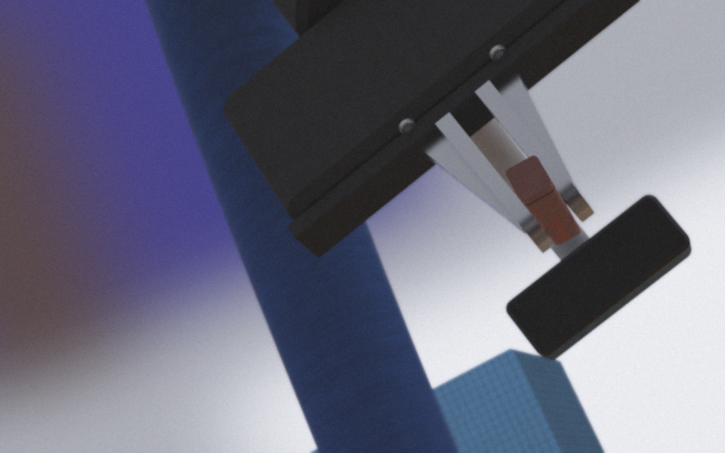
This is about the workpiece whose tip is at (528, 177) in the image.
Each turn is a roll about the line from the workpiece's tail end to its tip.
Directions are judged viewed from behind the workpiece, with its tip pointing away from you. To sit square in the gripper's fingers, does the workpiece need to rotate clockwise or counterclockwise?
clockwise
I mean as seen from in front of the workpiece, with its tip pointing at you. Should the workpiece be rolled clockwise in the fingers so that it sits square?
no
